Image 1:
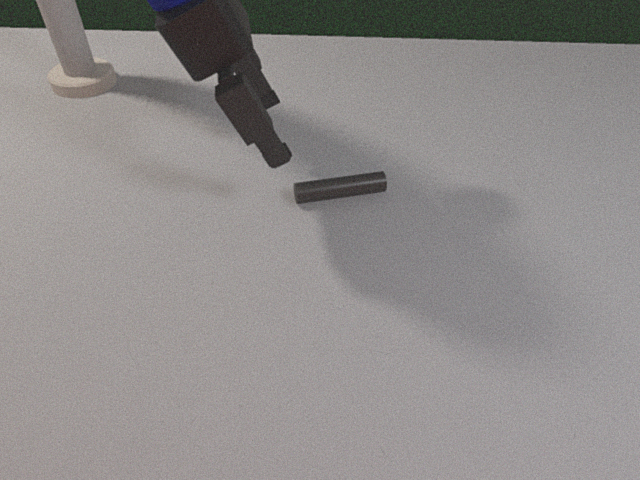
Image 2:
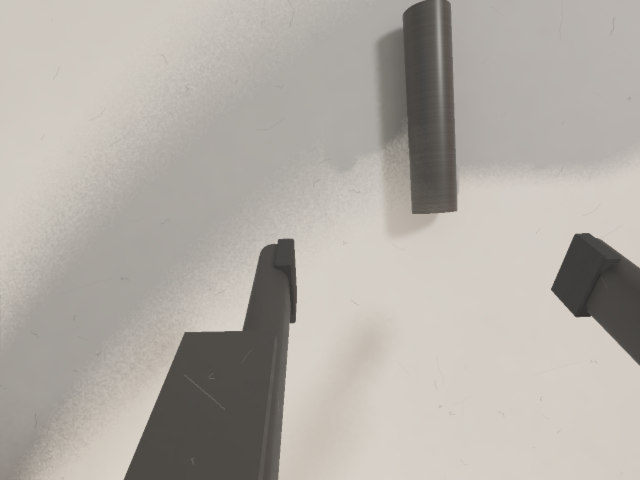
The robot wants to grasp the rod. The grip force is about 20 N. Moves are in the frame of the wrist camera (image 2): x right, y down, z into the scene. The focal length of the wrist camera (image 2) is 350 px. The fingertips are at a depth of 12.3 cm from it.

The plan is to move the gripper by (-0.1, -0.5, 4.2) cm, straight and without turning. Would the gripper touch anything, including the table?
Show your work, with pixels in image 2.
Path of the gripper's tip: (429, 265) to (400, 248)
Height above the table: 7.6 cm to 3.3 cm
Nothing is in the way.
Answer: No.
